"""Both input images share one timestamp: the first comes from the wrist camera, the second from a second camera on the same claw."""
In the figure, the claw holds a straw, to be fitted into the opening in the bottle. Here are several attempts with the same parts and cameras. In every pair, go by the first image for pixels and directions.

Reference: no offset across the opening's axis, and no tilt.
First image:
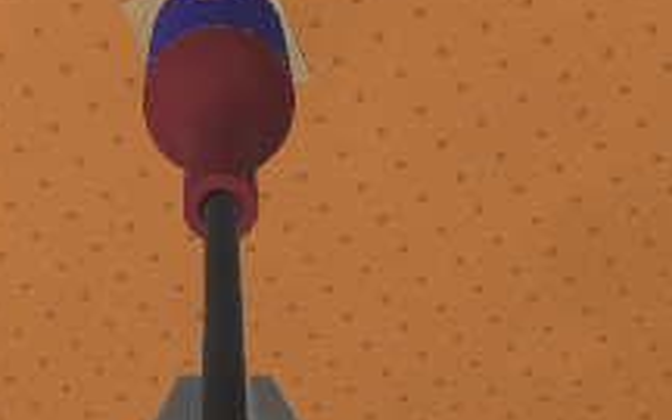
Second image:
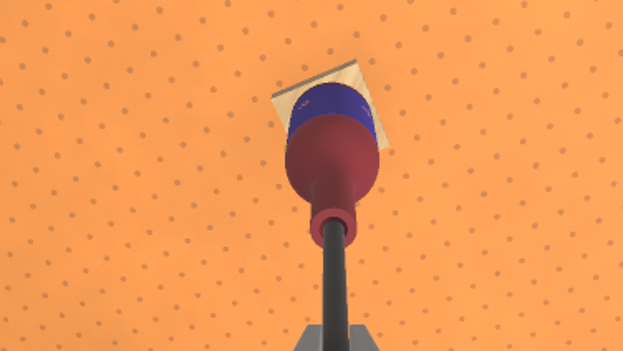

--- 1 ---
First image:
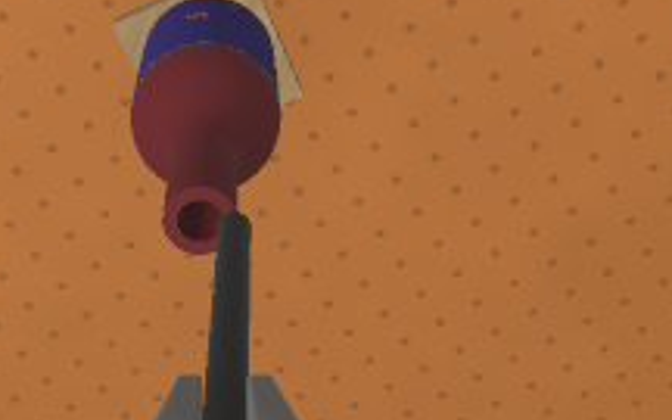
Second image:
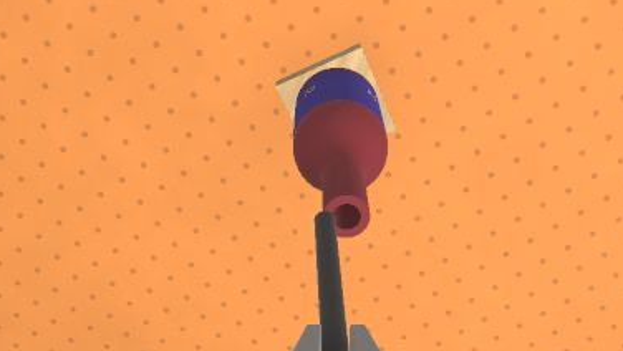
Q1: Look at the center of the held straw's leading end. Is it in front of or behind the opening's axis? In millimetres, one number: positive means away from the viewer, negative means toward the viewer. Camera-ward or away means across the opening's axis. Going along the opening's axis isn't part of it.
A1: 0

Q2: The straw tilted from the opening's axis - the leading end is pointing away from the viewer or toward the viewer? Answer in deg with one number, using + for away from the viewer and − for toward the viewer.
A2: 1.9

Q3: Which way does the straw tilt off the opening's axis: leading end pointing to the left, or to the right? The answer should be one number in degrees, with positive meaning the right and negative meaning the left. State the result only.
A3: 1.4

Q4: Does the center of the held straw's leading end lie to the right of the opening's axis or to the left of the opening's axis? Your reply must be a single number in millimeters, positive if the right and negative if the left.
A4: 6
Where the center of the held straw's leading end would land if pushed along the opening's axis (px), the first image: [234, 222]
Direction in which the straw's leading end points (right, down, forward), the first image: [0.04, -0.41, 0.91]

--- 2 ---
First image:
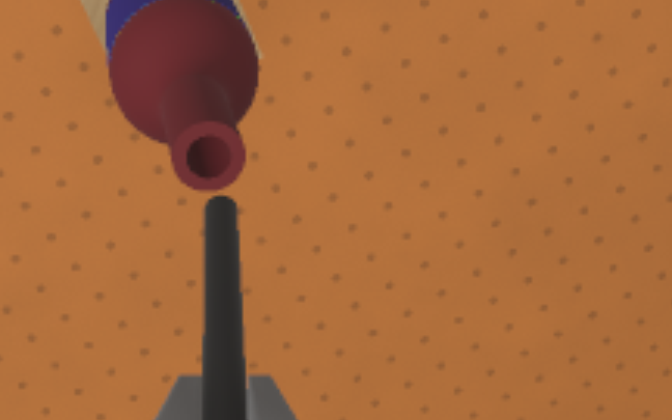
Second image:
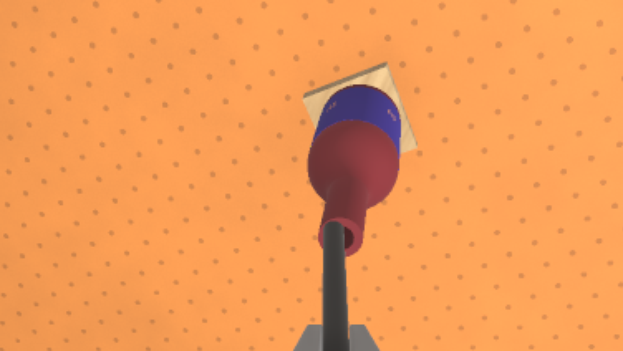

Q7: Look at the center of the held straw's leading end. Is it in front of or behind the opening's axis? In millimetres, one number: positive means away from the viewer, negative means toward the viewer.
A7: 7

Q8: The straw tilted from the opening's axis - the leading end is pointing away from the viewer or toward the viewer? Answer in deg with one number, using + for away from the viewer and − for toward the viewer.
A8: -0.8

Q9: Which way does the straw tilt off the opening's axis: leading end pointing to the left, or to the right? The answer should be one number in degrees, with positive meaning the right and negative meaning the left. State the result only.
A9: 6.1
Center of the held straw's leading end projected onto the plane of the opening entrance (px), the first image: [216, 192]
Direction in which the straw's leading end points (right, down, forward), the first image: [0.00, -0.46, 0.89]

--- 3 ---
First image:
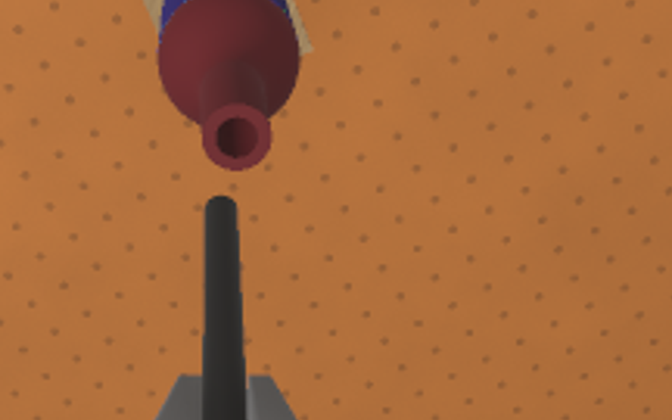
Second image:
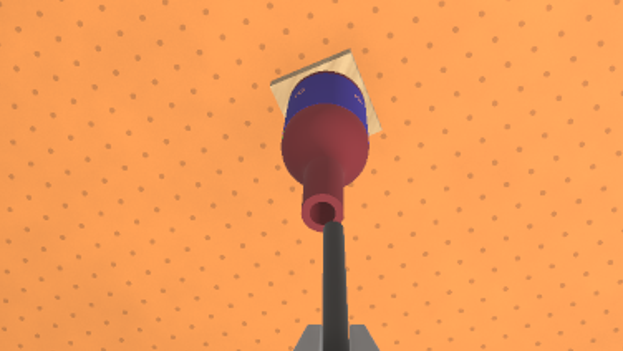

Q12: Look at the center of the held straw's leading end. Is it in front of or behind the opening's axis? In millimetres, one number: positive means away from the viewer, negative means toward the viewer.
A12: 6

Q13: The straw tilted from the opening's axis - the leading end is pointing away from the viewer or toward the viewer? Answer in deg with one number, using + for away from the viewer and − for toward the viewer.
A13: -2.4

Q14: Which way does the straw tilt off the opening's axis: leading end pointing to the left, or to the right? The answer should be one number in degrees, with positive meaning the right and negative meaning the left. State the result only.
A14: 0.9

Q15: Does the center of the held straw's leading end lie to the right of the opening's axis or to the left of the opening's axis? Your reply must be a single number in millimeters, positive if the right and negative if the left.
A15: -4
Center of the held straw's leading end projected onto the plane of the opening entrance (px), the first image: [218, 166]
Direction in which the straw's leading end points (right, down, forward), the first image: [0.00, -0.46, 0.89]

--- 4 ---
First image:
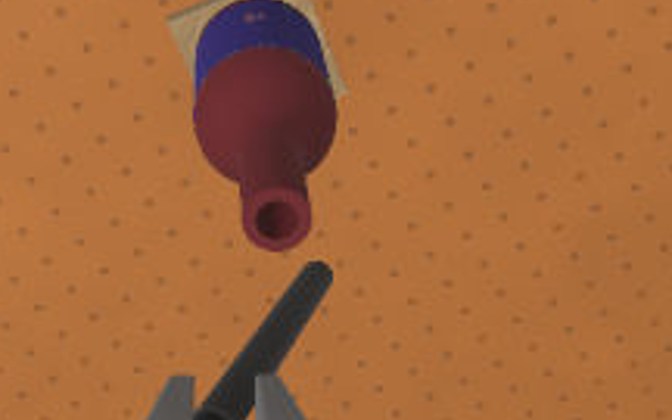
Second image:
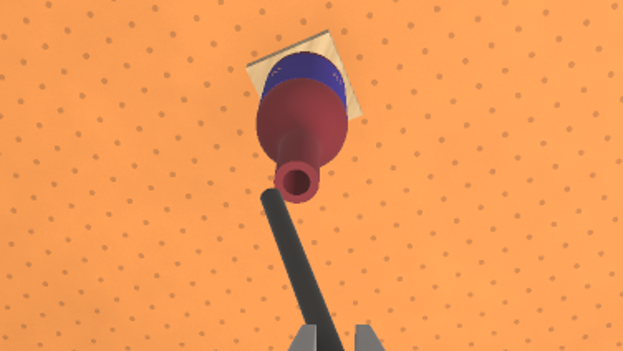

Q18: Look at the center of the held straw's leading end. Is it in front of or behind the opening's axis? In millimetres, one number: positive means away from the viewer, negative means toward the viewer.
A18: 4

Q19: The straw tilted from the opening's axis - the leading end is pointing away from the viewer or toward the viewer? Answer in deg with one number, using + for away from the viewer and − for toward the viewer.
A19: 14.4

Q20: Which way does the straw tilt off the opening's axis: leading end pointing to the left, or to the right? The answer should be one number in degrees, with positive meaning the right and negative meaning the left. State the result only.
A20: 13.6

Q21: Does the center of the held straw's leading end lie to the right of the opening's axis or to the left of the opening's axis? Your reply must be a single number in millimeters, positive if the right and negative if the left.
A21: 6
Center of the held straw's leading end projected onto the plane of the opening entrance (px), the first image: [309, 233]
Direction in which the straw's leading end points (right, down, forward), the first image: [0.27, -0.26, 0.93]
